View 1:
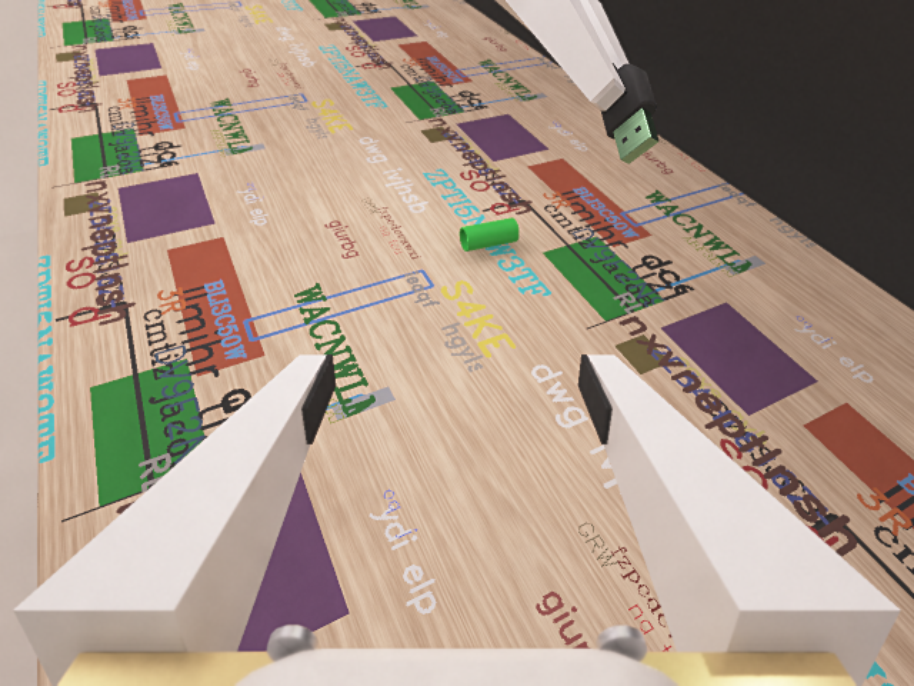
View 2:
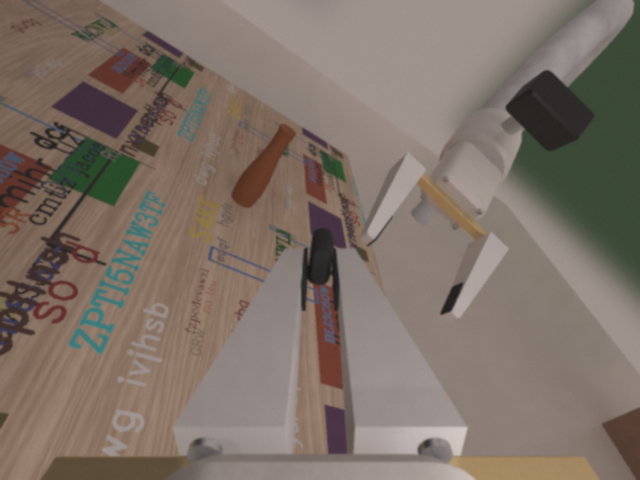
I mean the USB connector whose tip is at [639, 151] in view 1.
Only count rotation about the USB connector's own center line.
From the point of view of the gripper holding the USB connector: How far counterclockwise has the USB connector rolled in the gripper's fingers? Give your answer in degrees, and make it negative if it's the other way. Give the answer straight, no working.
-7
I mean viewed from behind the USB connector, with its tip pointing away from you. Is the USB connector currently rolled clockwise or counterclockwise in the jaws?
clockwise
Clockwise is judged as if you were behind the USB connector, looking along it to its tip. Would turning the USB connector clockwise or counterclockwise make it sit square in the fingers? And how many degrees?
counterclockwise, 7°
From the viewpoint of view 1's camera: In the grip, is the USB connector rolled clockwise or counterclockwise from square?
counterclockwise
